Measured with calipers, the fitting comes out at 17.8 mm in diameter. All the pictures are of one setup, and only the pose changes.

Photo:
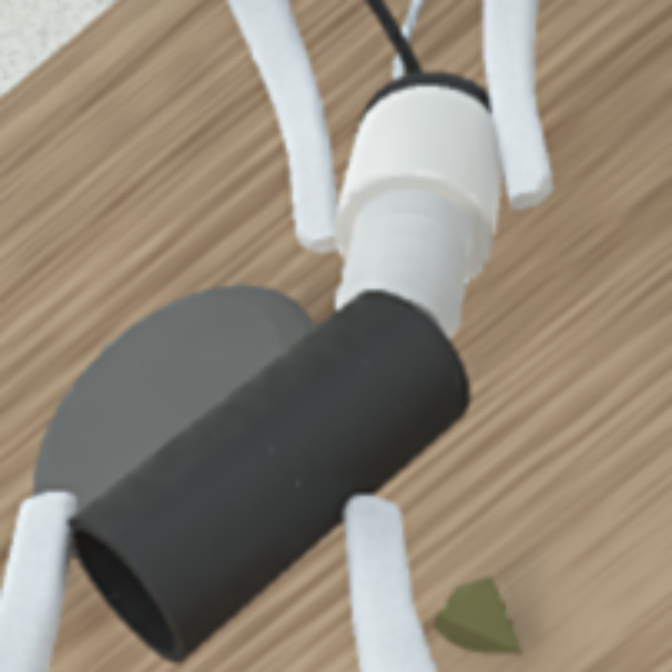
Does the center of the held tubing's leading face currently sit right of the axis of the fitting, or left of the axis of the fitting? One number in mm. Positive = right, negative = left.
2.6
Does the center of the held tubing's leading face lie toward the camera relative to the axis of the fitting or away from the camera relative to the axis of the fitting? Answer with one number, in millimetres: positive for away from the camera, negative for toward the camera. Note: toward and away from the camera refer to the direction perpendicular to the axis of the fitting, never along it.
-3.4
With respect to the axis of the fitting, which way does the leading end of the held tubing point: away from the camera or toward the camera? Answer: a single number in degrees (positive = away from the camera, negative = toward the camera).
-9
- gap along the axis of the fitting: 7.4 mm

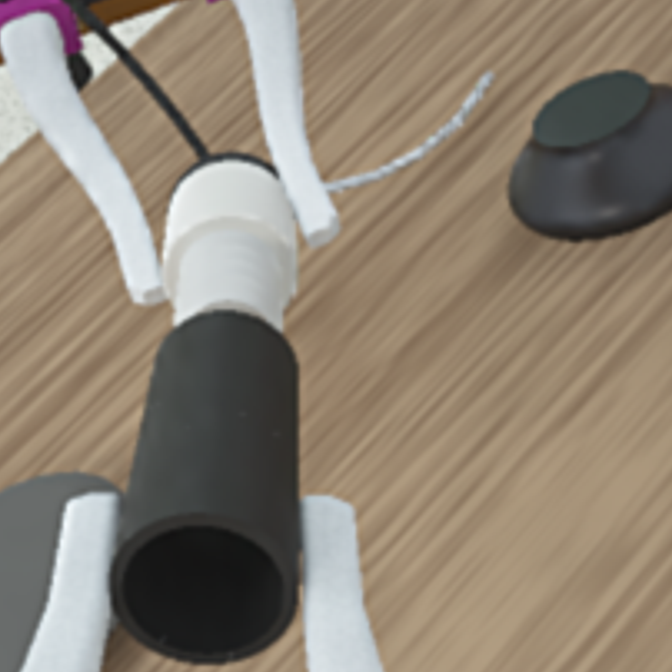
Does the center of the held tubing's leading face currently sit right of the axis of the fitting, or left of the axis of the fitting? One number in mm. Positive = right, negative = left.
-0.2
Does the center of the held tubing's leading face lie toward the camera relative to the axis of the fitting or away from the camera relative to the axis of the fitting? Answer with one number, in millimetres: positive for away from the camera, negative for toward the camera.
-4.1
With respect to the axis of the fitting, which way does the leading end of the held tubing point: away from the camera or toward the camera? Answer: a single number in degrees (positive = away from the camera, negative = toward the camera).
2
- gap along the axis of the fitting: 17.9 mm
